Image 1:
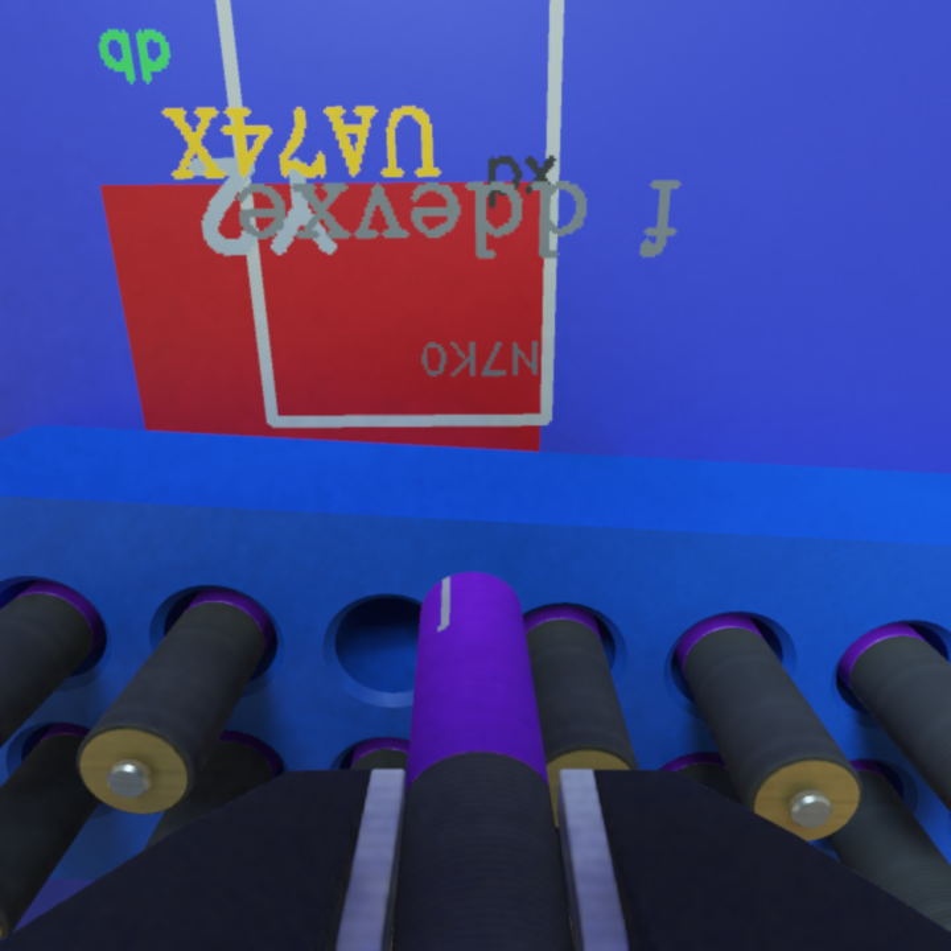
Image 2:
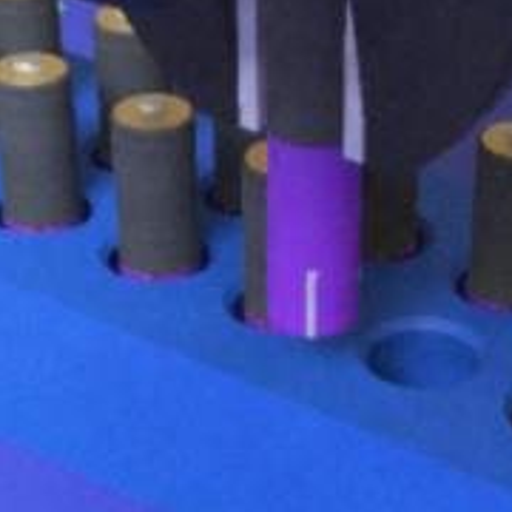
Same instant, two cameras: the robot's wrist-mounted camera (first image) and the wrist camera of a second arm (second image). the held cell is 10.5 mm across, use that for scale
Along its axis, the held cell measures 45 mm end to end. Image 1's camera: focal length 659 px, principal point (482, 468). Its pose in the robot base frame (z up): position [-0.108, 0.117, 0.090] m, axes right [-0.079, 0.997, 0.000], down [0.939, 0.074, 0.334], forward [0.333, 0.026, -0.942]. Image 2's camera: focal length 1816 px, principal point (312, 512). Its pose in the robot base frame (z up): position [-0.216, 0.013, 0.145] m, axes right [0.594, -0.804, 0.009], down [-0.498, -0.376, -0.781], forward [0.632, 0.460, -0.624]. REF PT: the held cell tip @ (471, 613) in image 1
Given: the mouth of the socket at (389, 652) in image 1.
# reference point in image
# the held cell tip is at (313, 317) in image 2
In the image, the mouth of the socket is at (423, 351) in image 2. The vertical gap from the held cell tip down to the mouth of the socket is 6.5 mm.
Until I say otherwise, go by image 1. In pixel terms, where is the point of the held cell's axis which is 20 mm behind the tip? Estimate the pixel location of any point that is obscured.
(476, 767)
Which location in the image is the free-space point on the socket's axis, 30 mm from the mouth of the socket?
(337, 890)
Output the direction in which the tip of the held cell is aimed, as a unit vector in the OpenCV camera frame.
[-0.04, -0.39, 0.92]
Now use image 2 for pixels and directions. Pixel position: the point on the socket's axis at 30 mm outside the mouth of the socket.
(435, 123)
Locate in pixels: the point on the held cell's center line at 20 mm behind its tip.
(314, 157)
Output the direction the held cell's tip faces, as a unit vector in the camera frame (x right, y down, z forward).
[-0.01, 0.82, 0.57]
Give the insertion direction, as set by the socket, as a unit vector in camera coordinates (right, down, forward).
[-0.01, 0.78, 0.62]
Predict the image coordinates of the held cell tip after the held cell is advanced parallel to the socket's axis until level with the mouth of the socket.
(312, 364)
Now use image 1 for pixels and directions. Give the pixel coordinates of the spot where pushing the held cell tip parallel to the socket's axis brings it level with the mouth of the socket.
(472, 582)
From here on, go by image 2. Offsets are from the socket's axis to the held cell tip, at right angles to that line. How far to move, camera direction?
3 mm away from the camera.
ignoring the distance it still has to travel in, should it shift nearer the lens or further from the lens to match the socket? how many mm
further from the lens, 3 mm
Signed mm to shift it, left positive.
-13 mm
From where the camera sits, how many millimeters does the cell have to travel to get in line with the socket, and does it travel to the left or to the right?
13 mm, to the right
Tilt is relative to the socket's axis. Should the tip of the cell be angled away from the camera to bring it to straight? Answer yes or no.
yes
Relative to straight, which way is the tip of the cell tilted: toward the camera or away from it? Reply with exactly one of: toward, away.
toward
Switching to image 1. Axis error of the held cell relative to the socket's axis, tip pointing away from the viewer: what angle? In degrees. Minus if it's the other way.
-2.9
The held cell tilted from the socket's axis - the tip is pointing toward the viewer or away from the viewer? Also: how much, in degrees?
2.9° toward
